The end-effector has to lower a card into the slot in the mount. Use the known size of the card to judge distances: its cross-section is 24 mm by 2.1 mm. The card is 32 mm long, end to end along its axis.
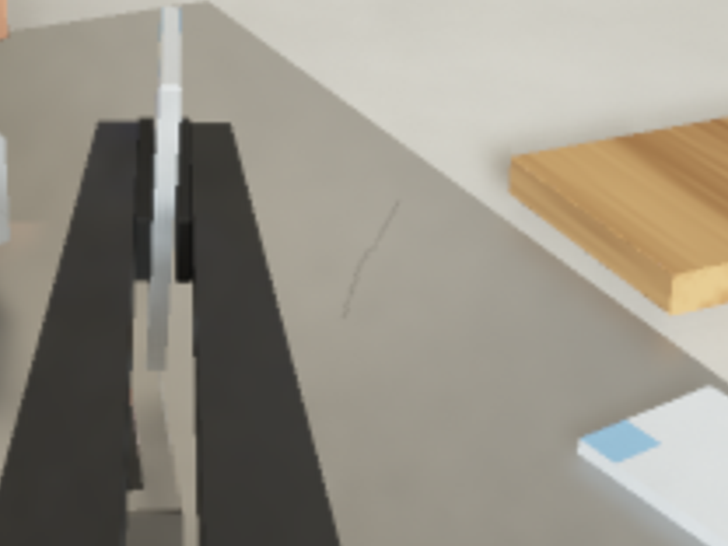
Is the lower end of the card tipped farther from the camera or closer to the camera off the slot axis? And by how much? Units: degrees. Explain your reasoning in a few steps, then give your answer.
Lower end at [156, 314]
30 mm back along its center line: [169, 62]
If it were straight, that would be at [156, 64]
The difference has a component of 2.8 px farther from the camera
At about 3.64 px/mm, that's 2.8 / 3.64 = 0.8 mm
Its back end leans asin(0.8 / 30) = 2° that way, so its lower end points closer to the camera
So: closer, 2°

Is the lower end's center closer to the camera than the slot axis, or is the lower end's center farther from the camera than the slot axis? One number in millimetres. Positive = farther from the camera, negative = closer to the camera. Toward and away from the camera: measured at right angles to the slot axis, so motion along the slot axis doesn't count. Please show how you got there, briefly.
Lower end at [156, 314], slot at [123, 420]
Gap along the axis ≈ 9.6 mm
Pushed straight in, it lands at [156, 389]
Its miss has a component of 31.7 px farther from the camera
Scale that way ≈ 5.16 px/mm
Offset = 31.7 / 5.16 = 6.1 mm
So: 6.1

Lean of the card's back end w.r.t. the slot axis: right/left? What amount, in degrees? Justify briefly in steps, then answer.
Lower end at [156, 314]
30 mm back along its center line: [169, 62]
If it were straight, that would be at [156, 64]
The difference has a component of 12.6 px right
At about 9.47 px/mm, that's 12.6 / 9.47 = 1.3 mm
Its back end leans asin(1.3 / 30) = 2° that way, so its lower end points left
So: right, 2°

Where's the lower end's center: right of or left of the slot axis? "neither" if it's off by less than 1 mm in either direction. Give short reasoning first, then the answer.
Lower end at [156, 314], slot at [123, 420]
Gap along the axis ≈ 9.6 mm
Pushed straight in, it lands at [156, 389]
Its miss has a component of 33.0 px right
Scale that way ≈ 9.0 px/mm
Offset = 33.0 / 9.0 = 3.7 mm
So: right

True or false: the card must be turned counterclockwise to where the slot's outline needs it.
True

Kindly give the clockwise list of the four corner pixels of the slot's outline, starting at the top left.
[105, 360], [125, 359], [143, 488], [120, 489]

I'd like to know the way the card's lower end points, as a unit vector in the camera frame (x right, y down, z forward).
[-0.03, 0.96, 0.29]

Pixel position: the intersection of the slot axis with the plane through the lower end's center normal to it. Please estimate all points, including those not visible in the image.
[122, 344]

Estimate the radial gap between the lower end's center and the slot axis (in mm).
7.2 mm
